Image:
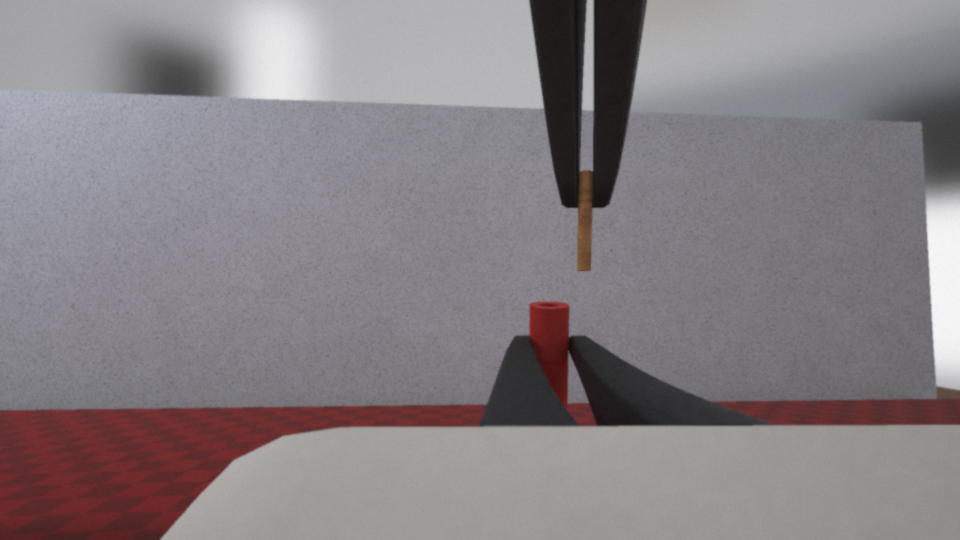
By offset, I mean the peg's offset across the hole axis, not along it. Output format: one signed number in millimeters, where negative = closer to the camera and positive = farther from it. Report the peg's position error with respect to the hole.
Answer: 18
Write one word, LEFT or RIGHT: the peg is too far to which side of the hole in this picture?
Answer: RIGHT
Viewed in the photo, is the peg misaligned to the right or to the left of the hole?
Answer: Right
